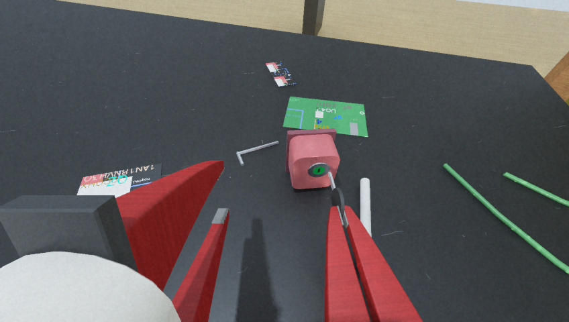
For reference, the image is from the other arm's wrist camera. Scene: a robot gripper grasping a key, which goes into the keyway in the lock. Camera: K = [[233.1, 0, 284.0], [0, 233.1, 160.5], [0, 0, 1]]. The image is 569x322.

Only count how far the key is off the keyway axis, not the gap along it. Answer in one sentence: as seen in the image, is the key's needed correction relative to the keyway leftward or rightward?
Its needed correction is leftward.
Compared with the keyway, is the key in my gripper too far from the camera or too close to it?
It's too close to the camera.
